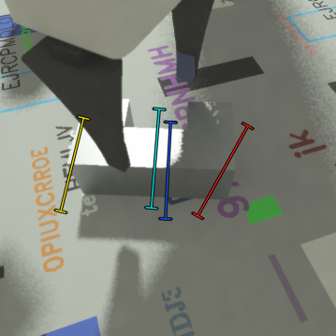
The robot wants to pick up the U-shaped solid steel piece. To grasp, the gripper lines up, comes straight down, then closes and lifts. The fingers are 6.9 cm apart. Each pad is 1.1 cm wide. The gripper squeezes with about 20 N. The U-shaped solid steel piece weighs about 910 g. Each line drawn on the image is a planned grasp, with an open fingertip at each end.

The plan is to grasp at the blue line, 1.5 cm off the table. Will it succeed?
Yes
